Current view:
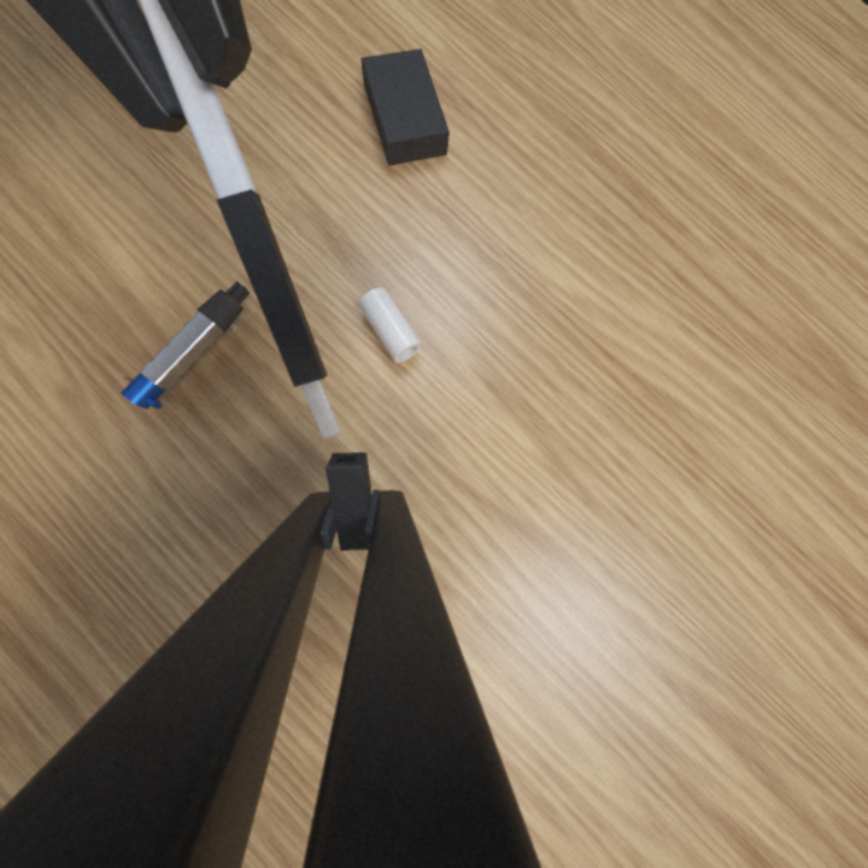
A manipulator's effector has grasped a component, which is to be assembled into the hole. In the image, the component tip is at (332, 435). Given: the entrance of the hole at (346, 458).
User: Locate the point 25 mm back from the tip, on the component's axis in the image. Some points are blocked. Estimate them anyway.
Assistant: (285, 314)

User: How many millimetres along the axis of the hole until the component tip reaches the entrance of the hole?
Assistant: 6.1 mm

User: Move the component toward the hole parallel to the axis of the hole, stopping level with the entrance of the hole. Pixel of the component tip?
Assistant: (336, 459)

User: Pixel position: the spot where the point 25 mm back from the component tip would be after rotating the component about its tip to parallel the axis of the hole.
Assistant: (312, 311)

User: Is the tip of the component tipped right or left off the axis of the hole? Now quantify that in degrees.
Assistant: 12° right

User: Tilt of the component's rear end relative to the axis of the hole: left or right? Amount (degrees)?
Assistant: 12° left

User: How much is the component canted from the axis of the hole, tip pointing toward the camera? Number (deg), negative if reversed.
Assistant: 11

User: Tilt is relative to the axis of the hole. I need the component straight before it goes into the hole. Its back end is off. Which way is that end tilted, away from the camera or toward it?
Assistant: Away from the camera.

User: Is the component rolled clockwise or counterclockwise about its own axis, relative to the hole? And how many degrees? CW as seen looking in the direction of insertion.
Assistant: Can't tell exactly from this view: somewhere between 8° clockwise and 22° counterclockwise. I'd look again from closer, or from another side.
